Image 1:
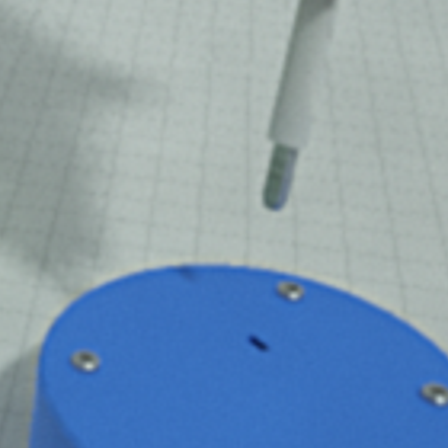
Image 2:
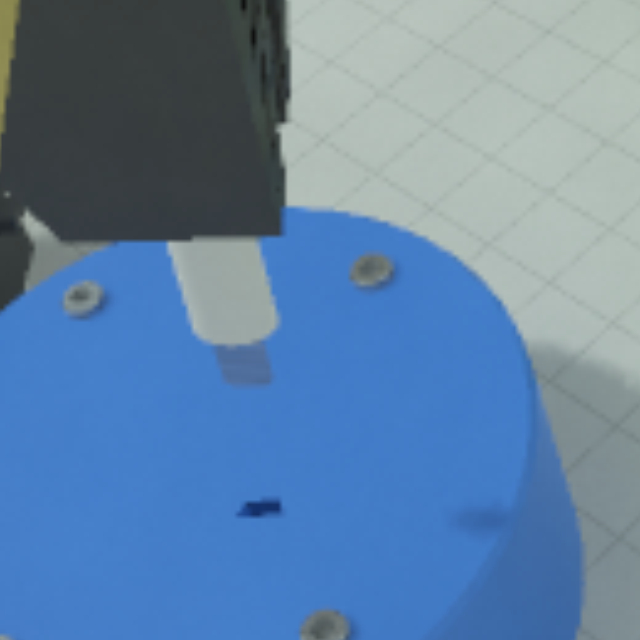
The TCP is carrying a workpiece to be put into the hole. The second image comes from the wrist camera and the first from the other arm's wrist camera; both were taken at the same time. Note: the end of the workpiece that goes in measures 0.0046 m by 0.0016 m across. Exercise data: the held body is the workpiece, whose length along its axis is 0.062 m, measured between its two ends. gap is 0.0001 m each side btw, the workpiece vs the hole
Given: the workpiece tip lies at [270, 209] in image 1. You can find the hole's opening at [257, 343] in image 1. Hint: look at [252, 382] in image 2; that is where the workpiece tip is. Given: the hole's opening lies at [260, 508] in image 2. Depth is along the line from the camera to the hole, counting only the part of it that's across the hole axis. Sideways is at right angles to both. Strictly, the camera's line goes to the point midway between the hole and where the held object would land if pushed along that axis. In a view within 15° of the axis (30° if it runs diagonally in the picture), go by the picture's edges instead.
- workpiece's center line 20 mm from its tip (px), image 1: [298, 90]
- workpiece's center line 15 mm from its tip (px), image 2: [229, 303]
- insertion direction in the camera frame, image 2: [0.18, 0.72, 0.67]
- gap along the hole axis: 23 mm
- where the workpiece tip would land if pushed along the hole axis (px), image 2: [315, 527]
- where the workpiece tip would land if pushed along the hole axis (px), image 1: [246, 320]
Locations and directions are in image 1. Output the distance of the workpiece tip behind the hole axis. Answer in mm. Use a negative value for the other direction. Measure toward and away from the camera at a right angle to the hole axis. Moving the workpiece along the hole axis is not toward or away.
6
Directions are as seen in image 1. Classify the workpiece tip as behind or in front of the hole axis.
behind
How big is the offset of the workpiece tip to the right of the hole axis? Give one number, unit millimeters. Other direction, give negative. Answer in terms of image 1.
-3
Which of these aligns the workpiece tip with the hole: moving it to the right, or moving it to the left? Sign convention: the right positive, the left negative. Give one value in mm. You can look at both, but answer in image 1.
3
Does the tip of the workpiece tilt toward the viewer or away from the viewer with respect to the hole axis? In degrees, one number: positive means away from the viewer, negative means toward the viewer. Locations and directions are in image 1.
-16
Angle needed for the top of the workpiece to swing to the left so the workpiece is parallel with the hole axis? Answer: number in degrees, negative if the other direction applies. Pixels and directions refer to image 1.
1
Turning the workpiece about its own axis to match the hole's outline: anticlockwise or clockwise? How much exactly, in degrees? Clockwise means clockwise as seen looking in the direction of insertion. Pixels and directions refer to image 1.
Hard to tell from this view: probably between 28° clockwise and 4° anticlockwise. A closer look or another angle would help.
